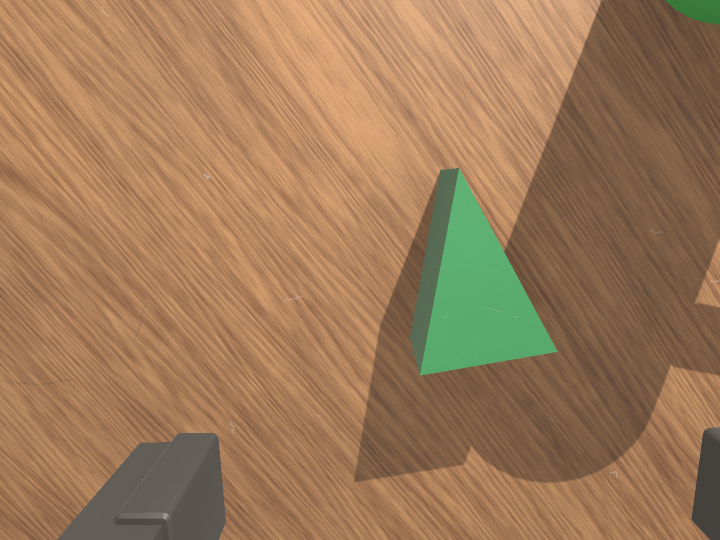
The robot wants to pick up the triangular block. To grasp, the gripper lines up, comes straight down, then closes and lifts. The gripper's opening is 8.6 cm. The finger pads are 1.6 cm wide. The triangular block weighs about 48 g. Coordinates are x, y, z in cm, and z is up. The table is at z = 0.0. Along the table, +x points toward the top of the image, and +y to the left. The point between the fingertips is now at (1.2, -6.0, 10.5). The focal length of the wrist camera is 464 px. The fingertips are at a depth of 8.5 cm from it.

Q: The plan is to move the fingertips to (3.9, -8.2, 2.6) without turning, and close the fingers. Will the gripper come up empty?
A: No.

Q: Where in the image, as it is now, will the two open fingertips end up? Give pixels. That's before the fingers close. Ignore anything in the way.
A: (354, 262) and (609, 257)

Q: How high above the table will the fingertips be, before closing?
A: 2.6 cm
